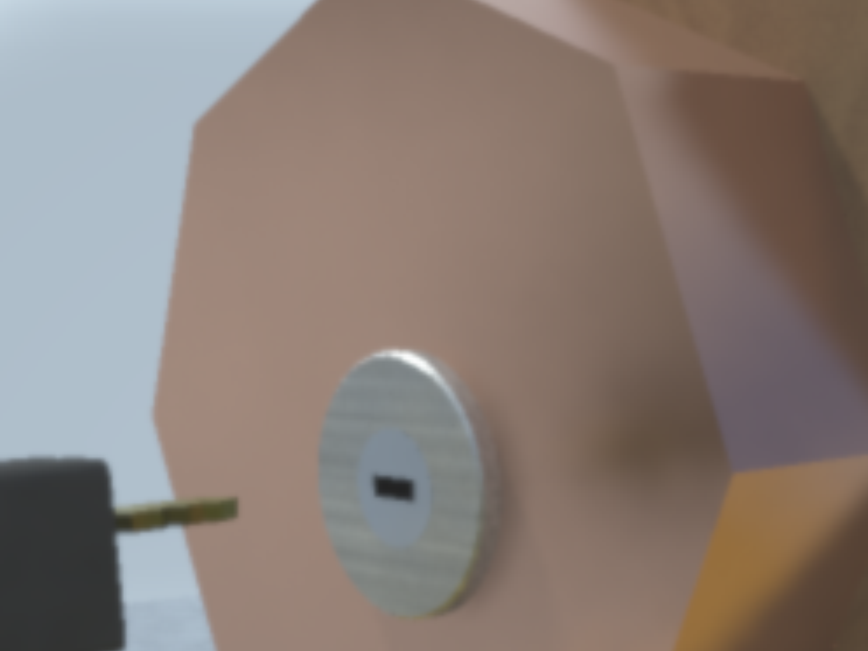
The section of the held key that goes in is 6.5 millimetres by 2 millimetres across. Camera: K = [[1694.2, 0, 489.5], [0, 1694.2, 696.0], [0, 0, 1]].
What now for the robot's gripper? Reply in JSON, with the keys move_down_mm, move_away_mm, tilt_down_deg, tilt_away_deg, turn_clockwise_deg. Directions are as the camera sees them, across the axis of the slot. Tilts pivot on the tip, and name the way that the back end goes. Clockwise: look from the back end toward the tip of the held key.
{"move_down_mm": 0.1, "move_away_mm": 0.0, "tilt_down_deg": 0, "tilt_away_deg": 0, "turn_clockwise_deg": 2}
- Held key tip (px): (232, 506)
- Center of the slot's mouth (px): (393, 488)
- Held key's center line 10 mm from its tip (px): (141, 518)
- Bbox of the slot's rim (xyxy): [373, 474, 414, 502]
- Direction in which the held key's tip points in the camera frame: [0.75, -0.18, 0.63]
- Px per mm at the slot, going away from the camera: 5.8
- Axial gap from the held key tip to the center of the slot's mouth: 19.9 mm
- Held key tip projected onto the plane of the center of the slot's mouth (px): (393, 486)
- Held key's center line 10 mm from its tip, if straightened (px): (141, 518)
